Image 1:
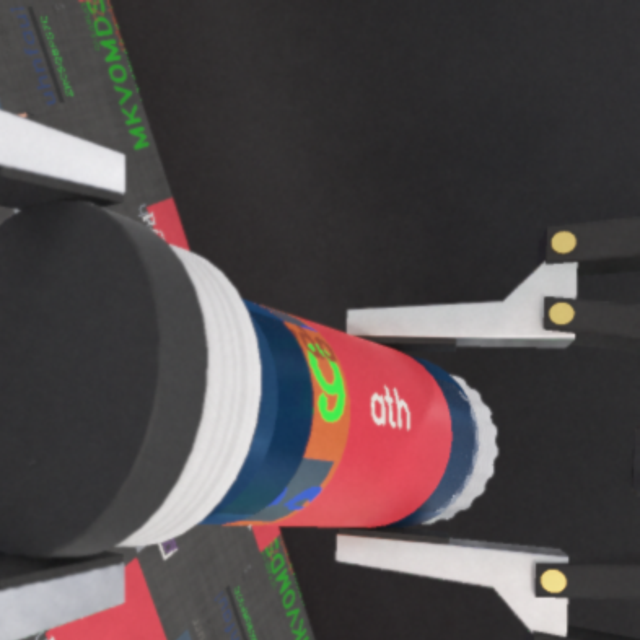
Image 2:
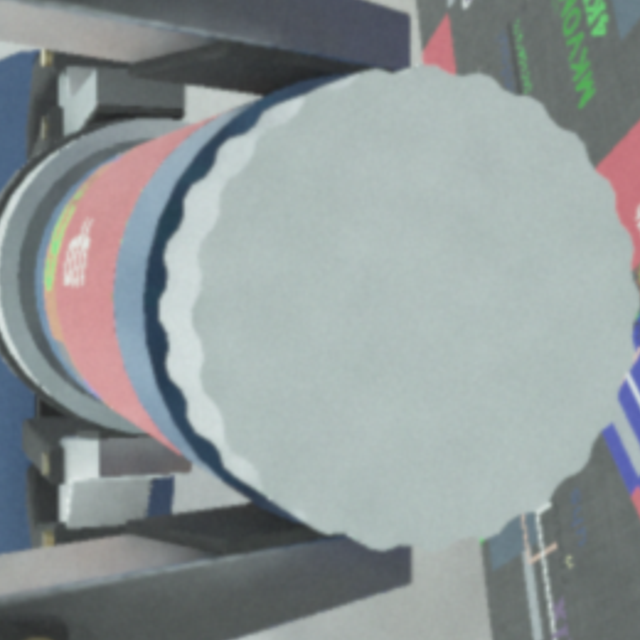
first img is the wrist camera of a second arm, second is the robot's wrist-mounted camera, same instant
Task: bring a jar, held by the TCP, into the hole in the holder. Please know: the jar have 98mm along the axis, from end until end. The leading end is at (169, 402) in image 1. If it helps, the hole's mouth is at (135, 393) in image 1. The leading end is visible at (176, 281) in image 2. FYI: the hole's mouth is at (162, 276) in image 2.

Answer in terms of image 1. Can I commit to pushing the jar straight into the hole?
Yes. It's lined up and straight, so push it straight in.

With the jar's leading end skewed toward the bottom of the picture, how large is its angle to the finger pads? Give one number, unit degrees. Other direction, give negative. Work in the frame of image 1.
-2
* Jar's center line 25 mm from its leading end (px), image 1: (252, 416)
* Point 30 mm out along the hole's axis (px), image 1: (240, 412)
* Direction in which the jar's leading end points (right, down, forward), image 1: [-0.70, -0.13, -0.70]
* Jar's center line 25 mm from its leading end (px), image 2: (215, 285)
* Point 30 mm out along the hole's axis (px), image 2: (206, 281)
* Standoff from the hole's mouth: 9.2 mm
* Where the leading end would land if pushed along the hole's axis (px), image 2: (163, 279)
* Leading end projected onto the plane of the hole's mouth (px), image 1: (134, 396)

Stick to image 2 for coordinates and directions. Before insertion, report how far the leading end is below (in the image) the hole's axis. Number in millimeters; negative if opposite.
0.5

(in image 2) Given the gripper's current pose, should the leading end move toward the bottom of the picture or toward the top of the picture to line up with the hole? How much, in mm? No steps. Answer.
Up, 0.5 mm
